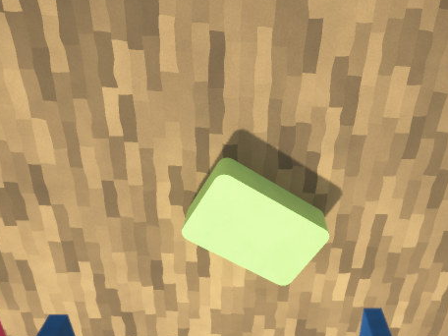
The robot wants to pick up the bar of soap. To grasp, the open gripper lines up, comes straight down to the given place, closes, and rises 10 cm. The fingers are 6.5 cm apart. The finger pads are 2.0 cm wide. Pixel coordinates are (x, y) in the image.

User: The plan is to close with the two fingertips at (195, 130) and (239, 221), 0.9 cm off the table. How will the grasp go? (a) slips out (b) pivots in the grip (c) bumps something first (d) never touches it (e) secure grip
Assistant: c
